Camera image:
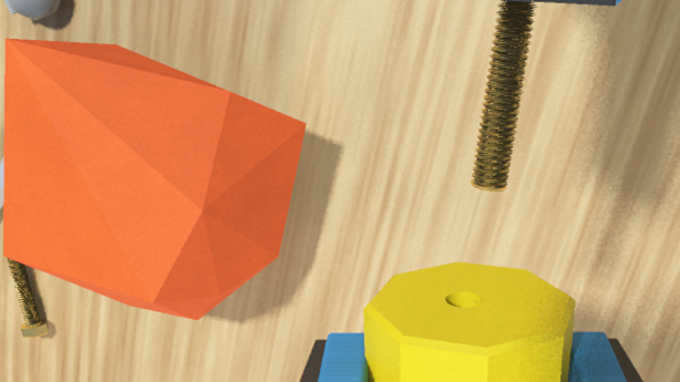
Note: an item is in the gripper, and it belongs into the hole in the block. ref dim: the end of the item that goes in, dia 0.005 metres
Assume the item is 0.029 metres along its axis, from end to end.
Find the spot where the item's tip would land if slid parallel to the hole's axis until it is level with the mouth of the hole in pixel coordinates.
[483, 325]
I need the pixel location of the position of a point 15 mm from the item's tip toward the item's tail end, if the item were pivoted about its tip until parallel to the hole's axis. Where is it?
[492, 70]
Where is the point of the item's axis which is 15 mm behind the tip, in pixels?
[506, 71]
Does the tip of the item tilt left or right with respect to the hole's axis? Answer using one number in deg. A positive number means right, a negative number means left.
-7
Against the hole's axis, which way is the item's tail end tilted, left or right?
Right
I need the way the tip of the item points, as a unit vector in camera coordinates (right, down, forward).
[-0.12, 0.90, 0.41]
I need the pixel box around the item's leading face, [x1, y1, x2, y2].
[470, 180, 506, 192]
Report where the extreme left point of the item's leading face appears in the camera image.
[470, 184]
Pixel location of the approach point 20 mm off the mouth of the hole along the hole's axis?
[466, 173]
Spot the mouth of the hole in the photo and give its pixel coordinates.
[463, 299]
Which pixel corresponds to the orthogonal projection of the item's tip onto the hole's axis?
[466, 168]
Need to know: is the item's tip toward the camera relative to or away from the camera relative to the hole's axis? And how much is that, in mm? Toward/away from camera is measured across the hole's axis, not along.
9 mm toward
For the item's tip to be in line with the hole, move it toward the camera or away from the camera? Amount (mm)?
9 mm away
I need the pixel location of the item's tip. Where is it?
[488, 186]
